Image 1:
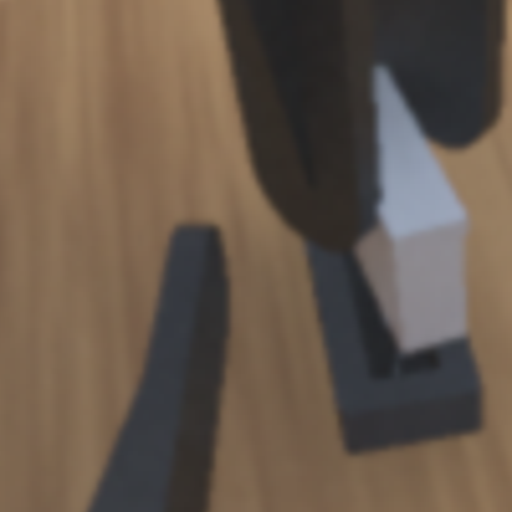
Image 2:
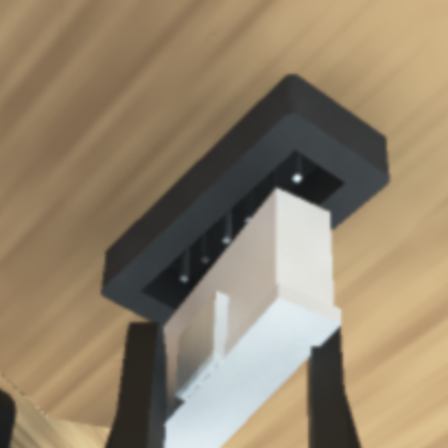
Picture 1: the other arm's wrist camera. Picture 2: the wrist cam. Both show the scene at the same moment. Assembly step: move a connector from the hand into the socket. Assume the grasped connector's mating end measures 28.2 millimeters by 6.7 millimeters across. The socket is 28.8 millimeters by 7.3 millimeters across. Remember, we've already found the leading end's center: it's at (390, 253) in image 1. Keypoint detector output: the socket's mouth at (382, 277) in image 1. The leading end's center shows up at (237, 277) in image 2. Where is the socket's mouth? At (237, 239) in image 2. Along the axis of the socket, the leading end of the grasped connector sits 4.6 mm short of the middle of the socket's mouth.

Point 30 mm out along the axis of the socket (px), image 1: (361, 54)
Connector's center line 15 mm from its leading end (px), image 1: (380, 145)
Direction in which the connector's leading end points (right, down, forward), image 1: [0.02, 0.69, 0.72]
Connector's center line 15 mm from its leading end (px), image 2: (234, 378)
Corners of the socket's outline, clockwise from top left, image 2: (140, 291), (295, 149), (345, 182), (188, 317)
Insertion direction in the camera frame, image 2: [0.00, -0.77, 0.63]
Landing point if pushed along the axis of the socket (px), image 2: (237, 249)
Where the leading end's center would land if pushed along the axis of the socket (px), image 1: (392, 283)
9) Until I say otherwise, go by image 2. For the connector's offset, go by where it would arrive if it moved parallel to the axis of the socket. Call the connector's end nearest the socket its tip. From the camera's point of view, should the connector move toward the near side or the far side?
Toward the near side.
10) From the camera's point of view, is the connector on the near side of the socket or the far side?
The far side.
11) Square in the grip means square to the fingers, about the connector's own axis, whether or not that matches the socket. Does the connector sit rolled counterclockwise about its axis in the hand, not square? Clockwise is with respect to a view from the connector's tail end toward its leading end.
No
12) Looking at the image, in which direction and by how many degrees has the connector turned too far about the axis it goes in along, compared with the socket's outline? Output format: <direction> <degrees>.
counterclockwise 8.6
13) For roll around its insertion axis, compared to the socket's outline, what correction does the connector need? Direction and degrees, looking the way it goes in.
Clockwise 8.6°
